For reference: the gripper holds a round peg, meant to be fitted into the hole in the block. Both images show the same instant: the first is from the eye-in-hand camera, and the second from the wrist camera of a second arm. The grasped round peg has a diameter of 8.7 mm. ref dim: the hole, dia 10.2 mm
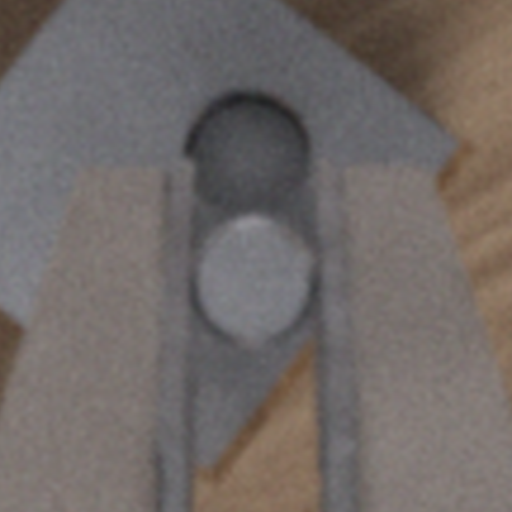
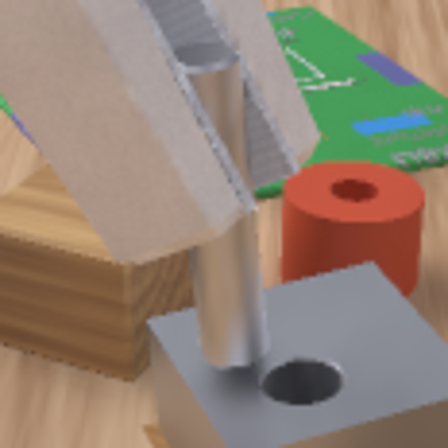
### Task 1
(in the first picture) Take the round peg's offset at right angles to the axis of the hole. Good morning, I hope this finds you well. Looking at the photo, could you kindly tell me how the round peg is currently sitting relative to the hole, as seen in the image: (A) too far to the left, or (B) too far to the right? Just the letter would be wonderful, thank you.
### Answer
B

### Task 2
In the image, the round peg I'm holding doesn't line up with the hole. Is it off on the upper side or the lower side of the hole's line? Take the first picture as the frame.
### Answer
lower

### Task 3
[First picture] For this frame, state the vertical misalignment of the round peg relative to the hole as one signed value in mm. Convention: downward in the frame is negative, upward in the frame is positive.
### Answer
-9.2 mm

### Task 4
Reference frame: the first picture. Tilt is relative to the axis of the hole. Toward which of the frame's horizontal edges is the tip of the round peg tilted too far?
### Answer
Toward the top edge
